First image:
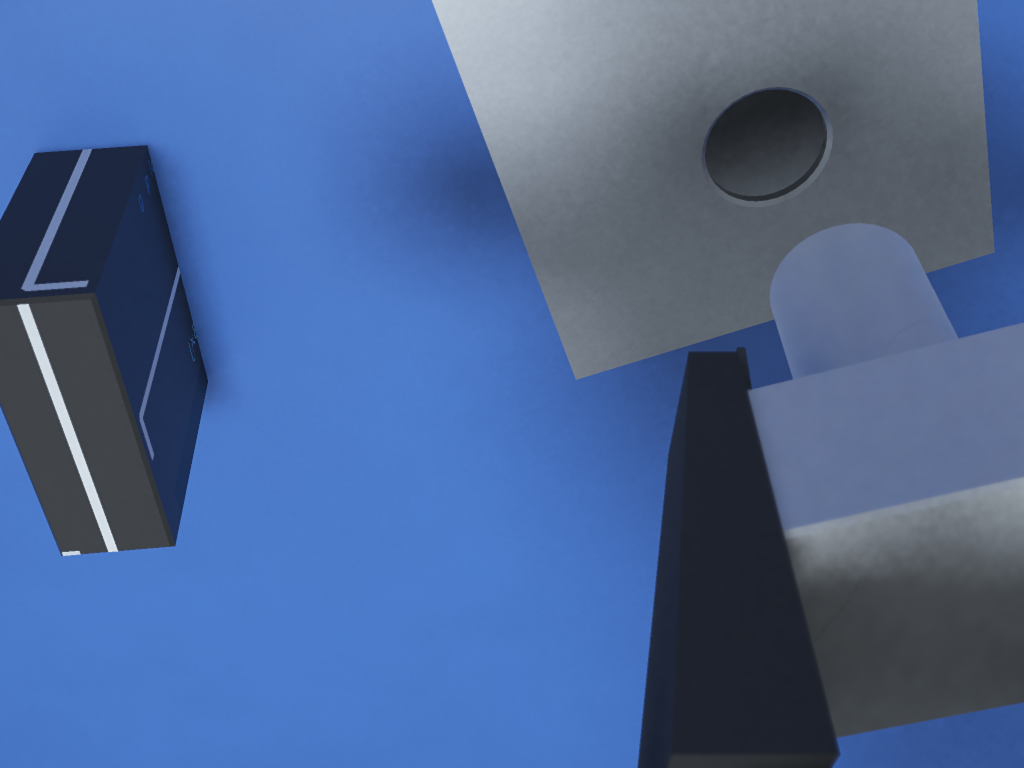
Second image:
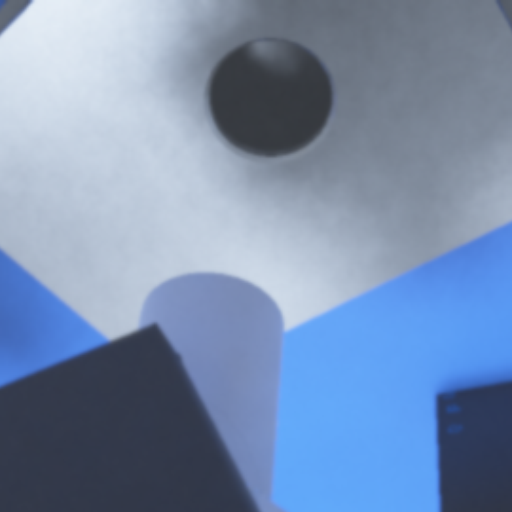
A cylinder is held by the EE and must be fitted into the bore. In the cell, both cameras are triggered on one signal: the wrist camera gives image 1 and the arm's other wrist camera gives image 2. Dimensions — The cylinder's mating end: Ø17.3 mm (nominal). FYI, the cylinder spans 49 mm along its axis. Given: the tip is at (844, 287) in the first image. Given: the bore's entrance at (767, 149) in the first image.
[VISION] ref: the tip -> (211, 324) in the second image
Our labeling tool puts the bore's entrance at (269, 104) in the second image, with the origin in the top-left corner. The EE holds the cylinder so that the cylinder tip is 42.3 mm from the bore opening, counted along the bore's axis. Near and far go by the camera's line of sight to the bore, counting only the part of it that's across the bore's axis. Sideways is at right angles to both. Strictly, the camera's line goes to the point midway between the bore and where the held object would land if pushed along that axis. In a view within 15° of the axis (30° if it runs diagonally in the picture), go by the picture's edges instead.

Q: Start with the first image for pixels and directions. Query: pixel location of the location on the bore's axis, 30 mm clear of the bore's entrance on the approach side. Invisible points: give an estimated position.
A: (826, 259)
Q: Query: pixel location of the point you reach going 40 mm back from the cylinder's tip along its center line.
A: (945, 538)
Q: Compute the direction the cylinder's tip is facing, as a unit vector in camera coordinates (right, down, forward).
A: [-0.01, -0.63, 0.78]
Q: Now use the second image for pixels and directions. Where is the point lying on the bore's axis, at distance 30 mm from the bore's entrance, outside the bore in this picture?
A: (248, 236)
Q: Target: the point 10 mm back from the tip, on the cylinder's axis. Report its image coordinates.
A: (202, 390)
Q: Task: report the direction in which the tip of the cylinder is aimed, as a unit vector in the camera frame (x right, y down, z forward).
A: [0.13, -0.84, 0.53]
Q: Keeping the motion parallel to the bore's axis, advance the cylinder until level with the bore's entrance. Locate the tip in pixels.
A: (248, 125)
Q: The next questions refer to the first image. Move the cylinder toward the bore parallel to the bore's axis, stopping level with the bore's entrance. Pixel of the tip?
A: (756, 124)
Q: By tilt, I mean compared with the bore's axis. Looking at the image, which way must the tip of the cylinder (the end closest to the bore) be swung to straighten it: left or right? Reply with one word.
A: left
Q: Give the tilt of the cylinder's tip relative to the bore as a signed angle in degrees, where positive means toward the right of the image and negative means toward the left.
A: +4°
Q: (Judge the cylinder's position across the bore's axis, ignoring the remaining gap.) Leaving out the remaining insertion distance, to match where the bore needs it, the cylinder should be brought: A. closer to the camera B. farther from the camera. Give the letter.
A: B
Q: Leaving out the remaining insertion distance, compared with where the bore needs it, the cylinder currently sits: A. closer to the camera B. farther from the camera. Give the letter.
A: A
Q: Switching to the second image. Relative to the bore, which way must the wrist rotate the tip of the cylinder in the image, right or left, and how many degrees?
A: Right, 2 degrees
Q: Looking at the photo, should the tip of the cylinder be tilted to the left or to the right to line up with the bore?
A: To the right.
